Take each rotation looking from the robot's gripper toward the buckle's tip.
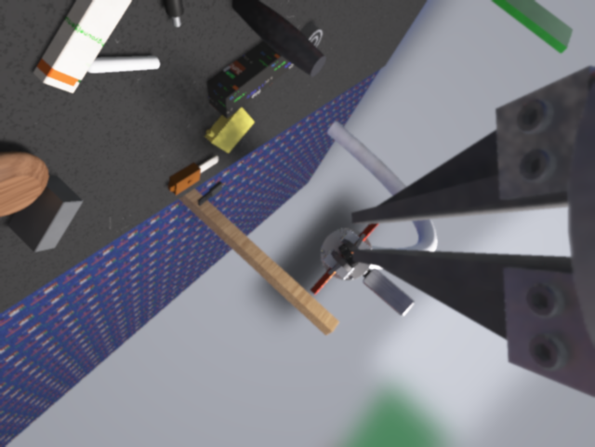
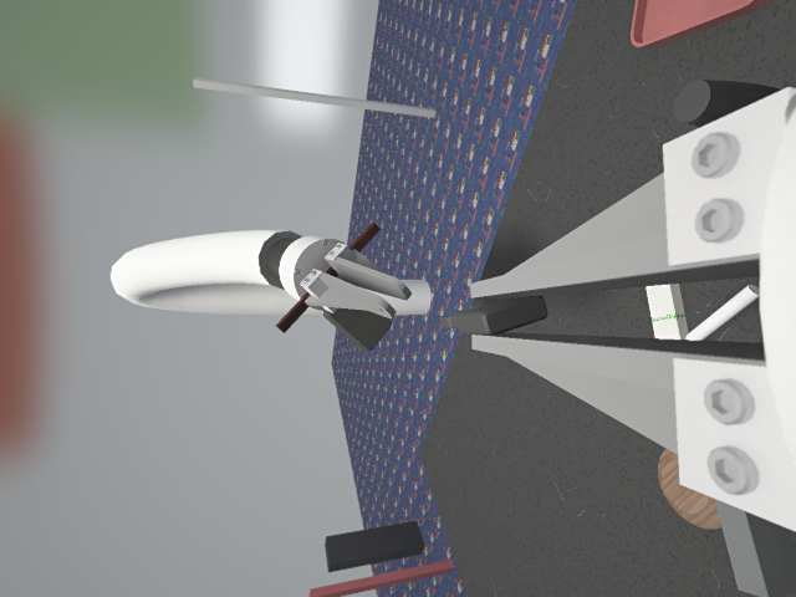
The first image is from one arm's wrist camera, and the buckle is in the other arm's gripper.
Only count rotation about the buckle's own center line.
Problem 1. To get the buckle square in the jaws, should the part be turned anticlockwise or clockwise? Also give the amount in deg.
Clockwise, 15°
